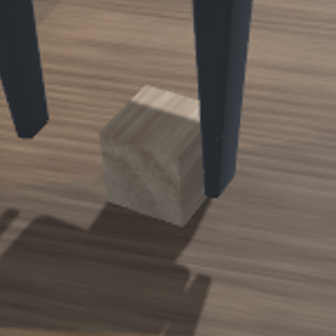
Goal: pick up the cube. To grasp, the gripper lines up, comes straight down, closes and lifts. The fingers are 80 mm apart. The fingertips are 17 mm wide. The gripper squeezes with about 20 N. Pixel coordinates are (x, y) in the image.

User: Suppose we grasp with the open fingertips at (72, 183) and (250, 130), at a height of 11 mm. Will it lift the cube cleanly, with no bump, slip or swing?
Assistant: Yes
